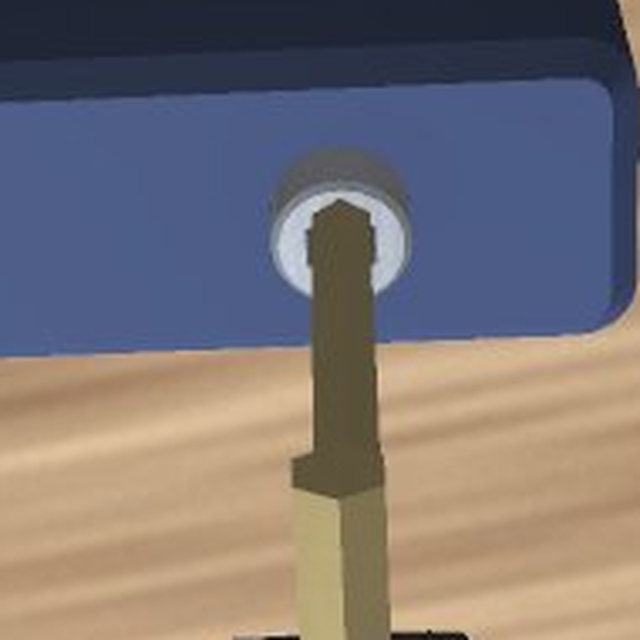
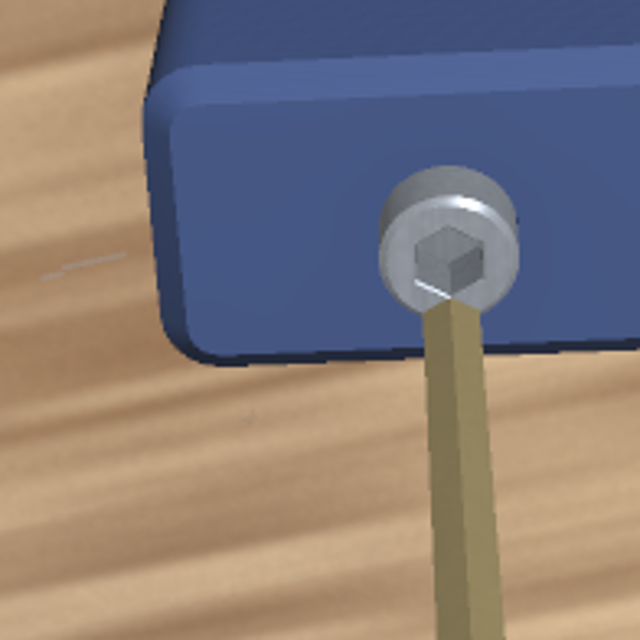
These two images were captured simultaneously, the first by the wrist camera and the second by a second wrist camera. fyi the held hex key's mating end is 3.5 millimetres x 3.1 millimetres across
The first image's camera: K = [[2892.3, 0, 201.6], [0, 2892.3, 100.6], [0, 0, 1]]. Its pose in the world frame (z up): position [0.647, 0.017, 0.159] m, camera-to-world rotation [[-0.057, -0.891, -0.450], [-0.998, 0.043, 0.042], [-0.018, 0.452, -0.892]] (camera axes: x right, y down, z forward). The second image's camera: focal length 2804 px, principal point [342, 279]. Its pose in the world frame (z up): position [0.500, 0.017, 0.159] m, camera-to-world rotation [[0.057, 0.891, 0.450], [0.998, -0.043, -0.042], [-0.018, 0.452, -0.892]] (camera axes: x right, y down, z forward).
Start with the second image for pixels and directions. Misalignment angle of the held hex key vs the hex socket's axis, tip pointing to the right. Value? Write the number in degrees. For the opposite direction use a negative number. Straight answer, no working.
-1

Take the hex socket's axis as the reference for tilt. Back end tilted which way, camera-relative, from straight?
Away from the camera.

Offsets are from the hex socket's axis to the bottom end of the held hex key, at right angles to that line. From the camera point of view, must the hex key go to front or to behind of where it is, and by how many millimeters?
To front, 2.6 mm

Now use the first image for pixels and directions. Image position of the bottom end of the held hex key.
[341, 225]

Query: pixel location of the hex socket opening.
[341, 246]

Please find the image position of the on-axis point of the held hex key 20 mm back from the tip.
[345, 420]

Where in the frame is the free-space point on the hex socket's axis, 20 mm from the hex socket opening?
[352, 452]

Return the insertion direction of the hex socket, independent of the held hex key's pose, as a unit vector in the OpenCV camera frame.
[0.02, -0.45, 0.89]

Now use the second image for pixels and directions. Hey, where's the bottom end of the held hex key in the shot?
[451, 323]

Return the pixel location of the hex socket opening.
[449, 262]

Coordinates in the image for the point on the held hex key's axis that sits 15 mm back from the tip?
[460, 473]

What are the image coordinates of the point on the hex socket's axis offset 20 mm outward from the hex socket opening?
[455, 447]

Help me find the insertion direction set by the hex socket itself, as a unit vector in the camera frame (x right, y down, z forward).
[0.02, -0.45, 0.89]

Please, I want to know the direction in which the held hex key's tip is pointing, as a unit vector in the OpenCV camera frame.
[0.00, -0.49, 0.87]

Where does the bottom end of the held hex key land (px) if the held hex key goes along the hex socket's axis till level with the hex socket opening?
[450, 304]

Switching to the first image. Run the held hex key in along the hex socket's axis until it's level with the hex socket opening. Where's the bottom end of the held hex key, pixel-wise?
[340, 205]
